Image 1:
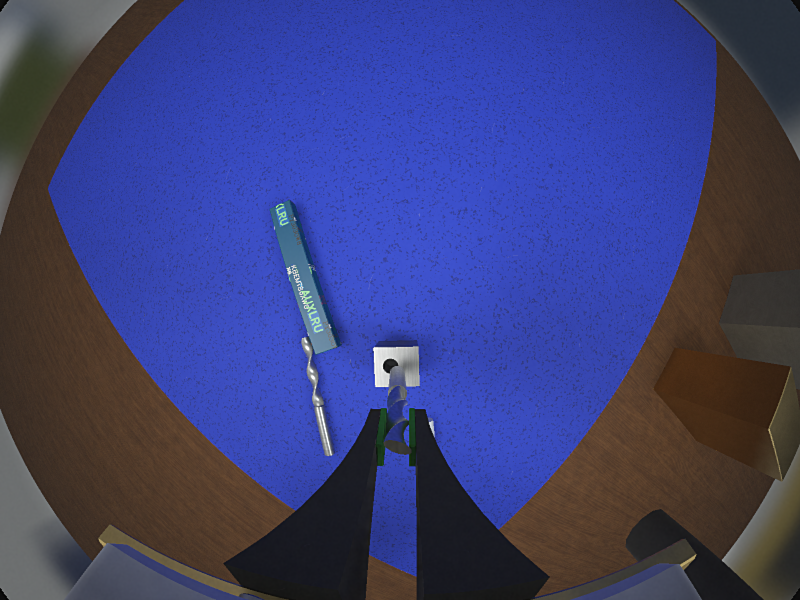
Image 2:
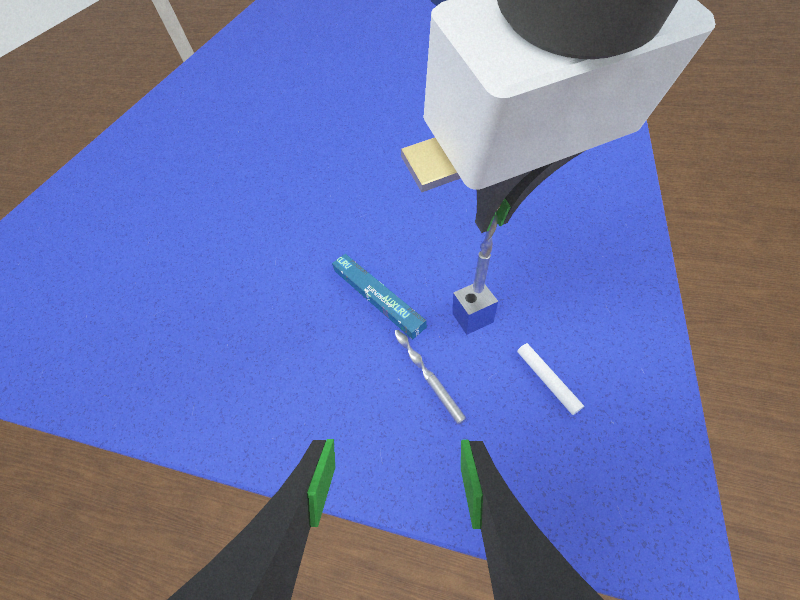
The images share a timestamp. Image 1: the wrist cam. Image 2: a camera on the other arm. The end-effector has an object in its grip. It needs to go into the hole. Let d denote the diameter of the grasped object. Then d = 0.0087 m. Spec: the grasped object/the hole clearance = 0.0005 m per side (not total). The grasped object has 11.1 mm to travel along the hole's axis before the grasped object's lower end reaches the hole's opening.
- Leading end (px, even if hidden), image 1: (397, 372)
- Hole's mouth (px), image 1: (390, 366)
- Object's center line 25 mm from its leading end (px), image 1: (397, 384)
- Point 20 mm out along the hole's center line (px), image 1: (388, 373)
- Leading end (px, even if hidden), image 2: (477, 289)
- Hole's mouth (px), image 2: (471, 298)
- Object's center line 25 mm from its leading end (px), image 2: (481, 269)
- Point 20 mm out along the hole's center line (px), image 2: (472, 283)
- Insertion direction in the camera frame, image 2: [0.09, 0.57, 0.82]
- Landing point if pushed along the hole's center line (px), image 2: (476, 297)
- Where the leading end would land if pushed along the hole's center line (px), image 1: (397, 368)
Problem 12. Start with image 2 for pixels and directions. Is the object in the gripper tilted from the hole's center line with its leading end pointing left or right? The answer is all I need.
Left
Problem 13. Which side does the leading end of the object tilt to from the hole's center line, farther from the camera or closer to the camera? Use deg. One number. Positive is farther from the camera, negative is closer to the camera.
-1
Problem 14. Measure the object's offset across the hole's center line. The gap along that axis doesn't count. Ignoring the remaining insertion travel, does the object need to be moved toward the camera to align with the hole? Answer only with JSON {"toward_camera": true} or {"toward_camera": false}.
{"toward_camera": true}
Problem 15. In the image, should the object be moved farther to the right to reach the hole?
No
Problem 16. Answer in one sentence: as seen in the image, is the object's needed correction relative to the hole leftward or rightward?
Its needed correction is leftward.
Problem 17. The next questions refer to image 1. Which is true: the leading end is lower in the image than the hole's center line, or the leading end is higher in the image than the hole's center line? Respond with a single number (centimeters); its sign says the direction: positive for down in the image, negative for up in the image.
0.16
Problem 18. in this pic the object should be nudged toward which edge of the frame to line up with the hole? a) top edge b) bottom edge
a
